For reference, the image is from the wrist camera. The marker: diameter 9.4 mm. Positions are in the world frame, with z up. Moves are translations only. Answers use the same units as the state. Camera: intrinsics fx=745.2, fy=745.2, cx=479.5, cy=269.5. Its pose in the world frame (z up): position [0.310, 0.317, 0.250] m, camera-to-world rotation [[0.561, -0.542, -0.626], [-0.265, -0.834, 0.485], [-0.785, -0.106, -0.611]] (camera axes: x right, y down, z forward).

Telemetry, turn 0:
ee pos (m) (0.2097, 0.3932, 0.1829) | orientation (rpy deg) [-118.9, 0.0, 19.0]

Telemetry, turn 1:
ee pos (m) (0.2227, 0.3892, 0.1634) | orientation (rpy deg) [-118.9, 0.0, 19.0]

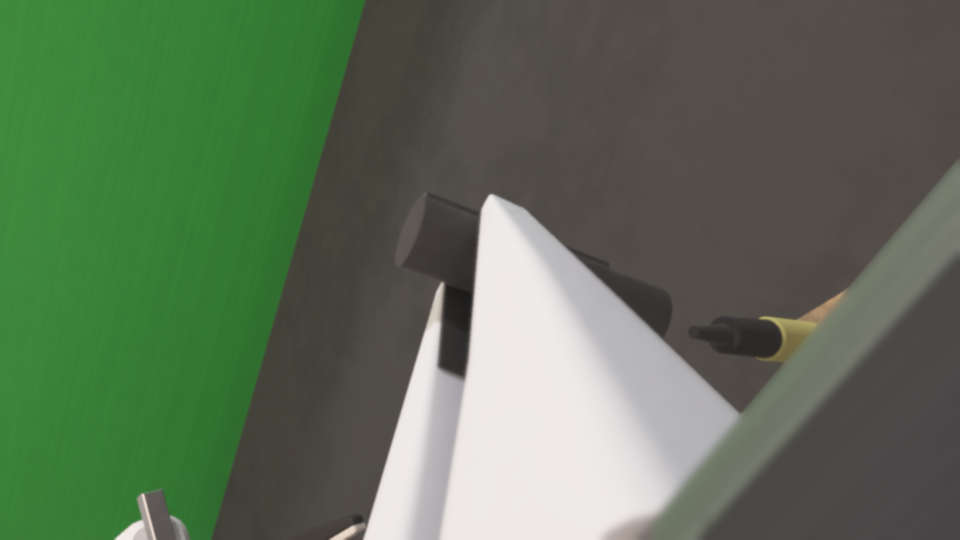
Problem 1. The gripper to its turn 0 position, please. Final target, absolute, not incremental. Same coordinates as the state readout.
(0.2097, 0.3932, 0.1829)
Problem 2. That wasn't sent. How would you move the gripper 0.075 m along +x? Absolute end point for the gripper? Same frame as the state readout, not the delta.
(0.2977, 0.3892, 0.1634)
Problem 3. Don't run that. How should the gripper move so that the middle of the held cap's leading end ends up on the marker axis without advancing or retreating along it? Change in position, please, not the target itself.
(-0.0007, -0.0015, 0.0000)
